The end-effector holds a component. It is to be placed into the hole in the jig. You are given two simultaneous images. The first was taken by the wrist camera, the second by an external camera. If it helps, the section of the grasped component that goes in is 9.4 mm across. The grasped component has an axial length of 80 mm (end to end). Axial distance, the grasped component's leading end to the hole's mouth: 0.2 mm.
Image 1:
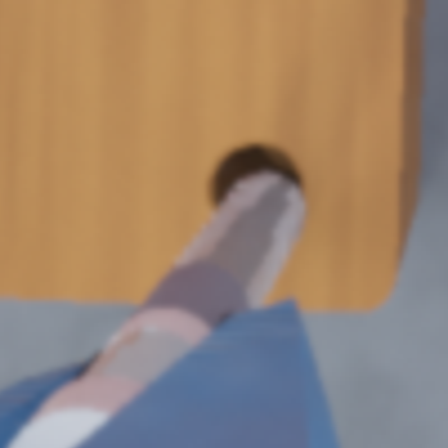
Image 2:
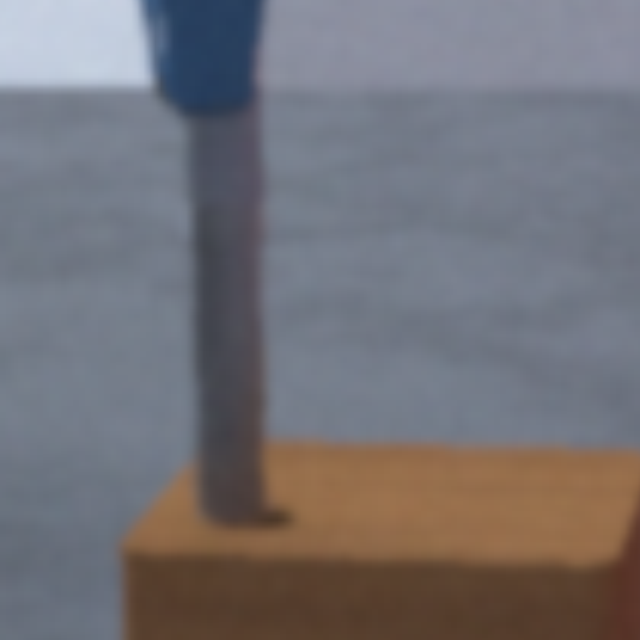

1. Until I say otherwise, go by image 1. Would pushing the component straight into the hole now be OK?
No. Shift the component 1.3 mm left and 2.5 mm up in the image. Then push it straight in.
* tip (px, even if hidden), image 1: [266, 211]
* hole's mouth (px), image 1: [255, 189]
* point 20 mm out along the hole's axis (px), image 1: [224, 232]
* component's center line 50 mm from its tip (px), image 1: [175, 349]
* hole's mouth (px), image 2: [253, 516]
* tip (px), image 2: [232, 518]
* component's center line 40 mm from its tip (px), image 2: [225, 197]
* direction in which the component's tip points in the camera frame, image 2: [0.00, 0.98, 0.19]
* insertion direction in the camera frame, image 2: [0.00, 0.98, 0.19]
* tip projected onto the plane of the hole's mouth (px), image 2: [232, 519]
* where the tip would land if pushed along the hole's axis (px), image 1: [267, 211]
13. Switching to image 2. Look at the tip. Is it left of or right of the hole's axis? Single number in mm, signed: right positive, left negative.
-2.7
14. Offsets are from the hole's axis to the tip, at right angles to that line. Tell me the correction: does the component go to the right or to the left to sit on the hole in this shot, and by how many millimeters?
To the right, 2.7 millimeters
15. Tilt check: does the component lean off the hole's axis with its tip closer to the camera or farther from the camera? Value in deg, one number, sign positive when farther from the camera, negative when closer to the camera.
0
